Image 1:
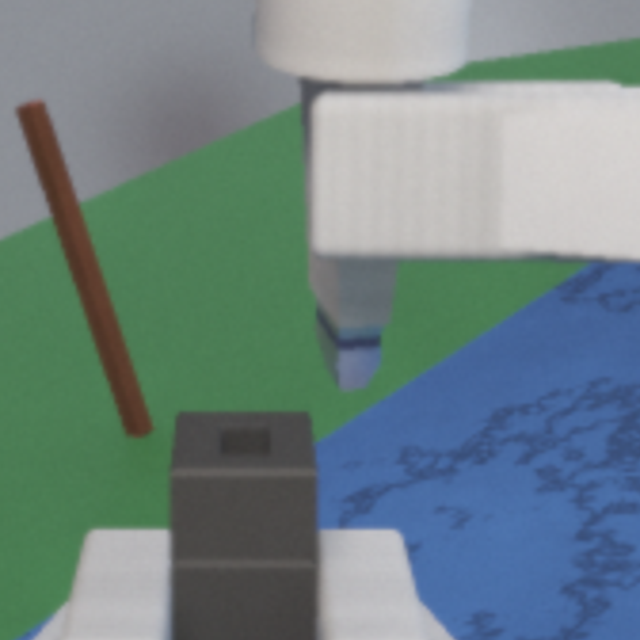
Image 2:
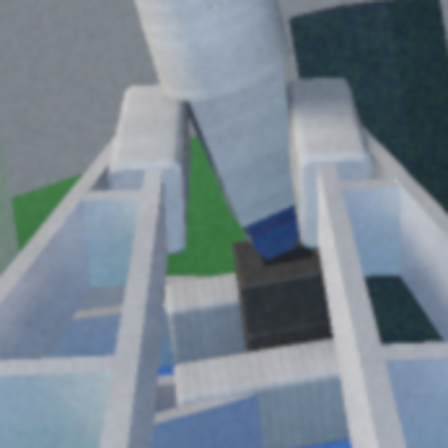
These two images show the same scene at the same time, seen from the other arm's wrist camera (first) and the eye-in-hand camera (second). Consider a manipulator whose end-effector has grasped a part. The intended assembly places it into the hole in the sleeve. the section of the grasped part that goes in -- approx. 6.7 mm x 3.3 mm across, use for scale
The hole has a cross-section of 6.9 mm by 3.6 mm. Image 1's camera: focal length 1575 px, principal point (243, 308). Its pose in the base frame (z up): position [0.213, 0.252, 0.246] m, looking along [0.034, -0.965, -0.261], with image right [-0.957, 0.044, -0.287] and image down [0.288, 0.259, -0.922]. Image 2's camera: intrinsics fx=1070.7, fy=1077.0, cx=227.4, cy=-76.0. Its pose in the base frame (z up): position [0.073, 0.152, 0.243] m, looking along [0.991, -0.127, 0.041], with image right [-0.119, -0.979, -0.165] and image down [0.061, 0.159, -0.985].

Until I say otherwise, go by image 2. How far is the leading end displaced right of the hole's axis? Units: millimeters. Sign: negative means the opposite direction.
-1.3

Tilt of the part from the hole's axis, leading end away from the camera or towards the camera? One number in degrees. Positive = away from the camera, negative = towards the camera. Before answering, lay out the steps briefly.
If it were straight, the part would be seen about 59° from end-on
It's seen about 58° from end-on
Its back end leans 59 - 58 = 1° towards the camera, so its leading end points away from the camera
Final answer: 1

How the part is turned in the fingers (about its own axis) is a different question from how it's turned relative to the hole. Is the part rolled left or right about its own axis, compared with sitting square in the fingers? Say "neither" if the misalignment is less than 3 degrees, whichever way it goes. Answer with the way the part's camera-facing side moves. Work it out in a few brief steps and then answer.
Across its leading end, its midline runs from (264, 256) to (292, 243)
Square in the fingers, that would run from (263, 253) to (293, 246)
So it's rolled about 19° right
Final answer: right

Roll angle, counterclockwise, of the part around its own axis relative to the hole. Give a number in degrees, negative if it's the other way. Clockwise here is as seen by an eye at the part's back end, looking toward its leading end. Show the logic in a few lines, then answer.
Across its leading end, its midline runs from (264, 256) to (292, 243)
Matched to the hole, that would run from (263, 254) to (293, 245)
So it's rolled about 12° counterclockwise
Final answer: 12

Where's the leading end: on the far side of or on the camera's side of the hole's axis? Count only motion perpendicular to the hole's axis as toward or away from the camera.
camera's side

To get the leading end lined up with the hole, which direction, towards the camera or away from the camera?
away
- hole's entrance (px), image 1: (243, 438)
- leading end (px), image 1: (345, 378)
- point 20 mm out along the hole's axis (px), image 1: (243, 193)
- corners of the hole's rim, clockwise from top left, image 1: (222, 424), (265, 424), (266, 453), (221, 453)
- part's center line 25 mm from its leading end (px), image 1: (358, 65)
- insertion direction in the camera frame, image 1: [0.00, 0.97, 0.26]
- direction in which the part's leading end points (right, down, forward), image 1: [-0.01, 0.92, 0.39]
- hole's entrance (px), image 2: (288, 253)
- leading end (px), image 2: (278, 249)
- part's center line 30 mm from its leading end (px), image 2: (217, 38)
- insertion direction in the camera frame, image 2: [0.12, 0.96, 0.24]
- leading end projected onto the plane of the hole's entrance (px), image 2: (283, 289)
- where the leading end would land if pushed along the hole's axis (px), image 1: (344, 447)
